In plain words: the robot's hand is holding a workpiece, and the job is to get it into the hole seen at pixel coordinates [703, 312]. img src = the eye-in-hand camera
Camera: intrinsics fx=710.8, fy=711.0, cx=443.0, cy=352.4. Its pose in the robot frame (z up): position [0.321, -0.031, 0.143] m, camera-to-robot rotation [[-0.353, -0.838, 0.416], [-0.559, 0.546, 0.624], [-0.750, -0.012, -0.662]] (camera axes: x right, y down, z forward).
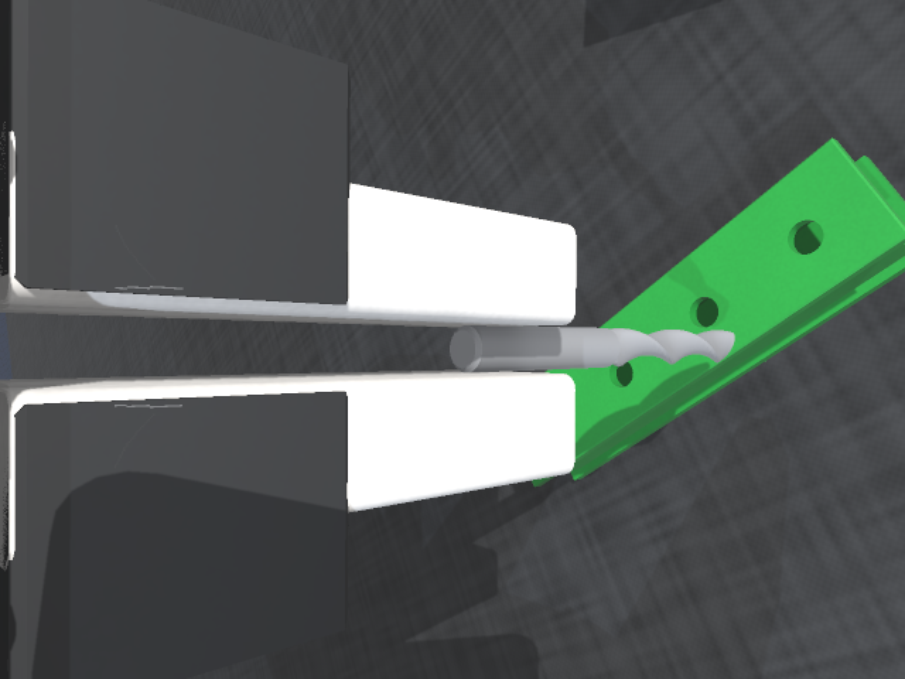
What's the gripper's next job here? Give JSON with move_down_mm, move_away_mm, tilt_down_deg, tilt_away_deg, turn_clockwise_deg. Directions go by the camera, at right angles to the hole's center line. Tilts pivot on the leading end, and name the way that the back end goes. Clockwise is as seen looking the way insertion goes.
{"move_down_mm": -7.0, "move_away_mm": 10.9, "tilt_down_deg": -1, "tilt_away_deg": -1, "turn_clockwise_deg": 0}
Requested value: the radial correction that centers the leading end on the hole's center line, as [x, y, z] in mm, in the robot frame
[12.3, 4.3, 0.0]
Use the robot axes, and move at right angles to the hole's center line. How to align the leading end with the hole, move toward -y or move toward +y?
+y
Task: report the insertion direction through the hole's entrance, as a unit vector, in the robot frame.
[0.00, 0.00, -1.00]
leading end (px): [724, 346]
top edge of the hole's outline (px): [705, 296]
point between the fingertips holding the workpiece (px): [511, 349]
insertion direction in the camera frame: [0.75, 0.01, 0.66]
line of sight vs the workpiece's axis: 28 degrees
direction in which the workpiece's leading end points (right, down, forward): [0.76, -0.01, 0.65]
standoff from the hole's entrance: 10.4 mm
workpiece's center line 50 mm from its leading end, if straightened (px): [571, 340]
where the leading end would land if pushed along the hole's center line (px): [748, 347]
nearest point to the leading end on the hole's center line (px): [679, 309]
